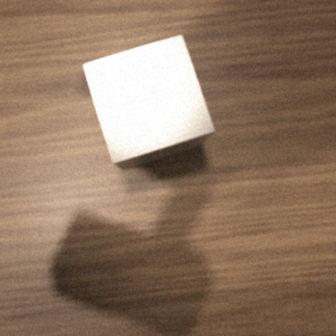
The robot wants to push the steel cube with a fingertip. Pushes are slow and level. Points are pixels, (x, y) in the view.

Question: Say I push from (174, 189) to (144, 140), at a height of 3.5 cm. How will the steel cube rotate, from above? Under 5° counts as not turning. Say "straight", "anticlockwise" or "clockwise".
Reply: clockwise
